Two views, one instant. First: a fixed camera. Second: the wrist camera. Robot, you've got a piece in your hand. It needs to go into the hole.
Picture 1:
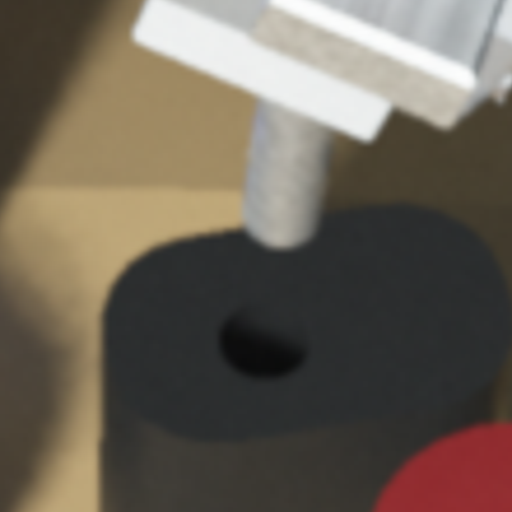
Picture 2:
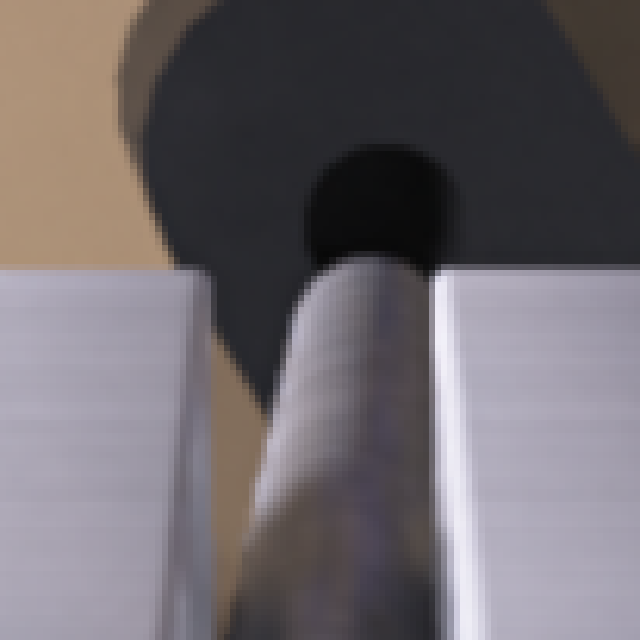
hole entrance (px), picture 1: (264,341)

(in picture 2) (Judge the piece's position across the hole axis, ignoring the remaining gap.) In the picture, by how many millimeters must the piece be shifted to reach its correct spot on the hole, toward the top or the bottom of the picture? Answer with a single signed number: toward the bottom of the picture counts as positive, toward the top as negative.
-2 mm
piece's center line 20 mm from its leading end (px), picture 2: (355,472)
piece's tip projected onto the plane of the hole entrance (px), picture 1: (271,375)
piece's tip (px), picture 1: (281,211)
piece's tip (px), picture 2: (372,337)
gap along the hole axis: 23 mm
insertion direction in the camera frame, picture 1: [-0.01, 0.61, 0.79]
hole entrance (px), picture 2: (385,226)
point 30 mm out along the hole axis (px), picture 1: (277,125)
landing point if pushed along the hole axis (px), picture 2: (321,262)
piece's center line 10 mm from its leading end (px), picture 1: (290,152)

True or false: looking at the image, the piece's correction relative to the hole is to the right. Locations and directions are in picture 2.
True

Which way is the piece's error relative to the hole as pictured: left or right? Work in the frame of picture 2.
Left
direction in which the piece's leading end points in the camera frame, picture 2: [0.04, -0.07, 1.00]

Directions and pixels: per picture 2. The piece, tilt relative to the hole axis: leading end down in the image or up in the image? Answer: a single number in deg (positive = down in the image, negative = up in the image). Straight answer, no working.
-4.6

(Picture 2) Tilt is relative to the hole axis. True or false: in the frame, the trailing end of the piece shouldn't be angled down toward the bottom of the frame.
True

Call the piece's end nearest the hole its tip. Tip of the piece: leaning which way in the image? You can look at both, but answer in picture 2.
Right

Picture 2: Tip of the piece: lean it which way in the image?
Left

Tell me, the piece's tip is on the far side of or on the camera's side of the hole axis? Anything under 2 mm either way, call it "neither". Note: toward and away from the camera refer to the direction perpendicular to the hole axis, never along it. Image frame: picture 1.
camera's side

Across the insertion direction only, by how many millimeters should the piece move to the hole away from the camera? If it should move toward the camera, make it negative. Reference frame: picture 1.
+3 mm
